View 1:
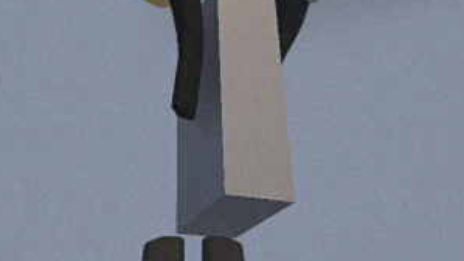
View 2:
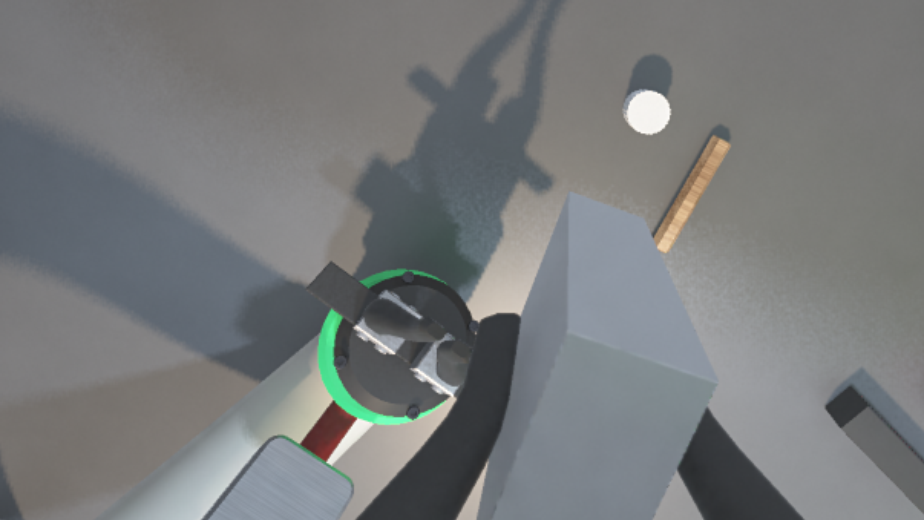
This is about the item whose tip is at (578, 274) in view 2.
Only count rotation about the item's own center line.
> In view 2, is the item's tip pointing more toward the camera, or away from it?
away
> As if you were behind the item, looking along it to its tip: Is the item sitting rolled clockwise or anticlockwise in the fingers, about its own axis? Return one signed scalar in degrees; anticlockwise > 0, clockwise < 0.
-21
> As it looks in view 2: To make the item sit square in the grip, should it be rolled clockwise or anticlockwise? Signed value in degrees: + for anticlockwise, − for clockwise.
+21
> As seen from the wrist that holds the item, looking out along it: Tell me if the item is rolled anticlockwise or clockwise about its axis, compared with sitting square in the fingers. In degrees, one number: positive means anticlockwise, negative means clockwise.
-21
